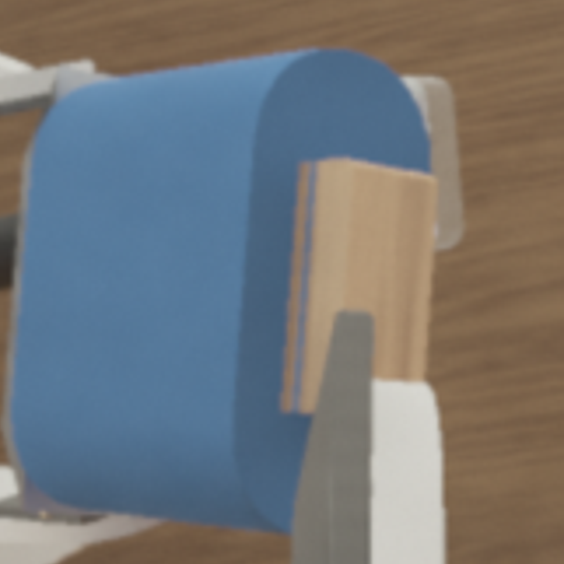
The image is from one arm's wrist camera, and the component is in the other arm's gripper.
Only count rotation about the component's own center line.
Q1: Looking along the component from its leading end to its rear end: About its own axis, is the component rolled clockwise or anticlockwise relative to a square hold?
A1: clockwise
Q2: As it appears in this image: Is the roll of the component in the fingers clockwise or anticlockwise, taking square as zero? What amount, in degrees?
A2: 19° clockwise
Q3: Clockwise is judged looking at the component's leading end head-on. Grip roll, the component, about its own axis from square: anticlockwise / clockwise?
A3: clockwise
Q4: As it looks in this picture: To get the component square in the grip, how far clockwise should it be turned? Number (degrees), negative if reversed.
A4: -19
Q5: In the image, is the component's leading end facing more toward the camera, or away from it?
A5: toward
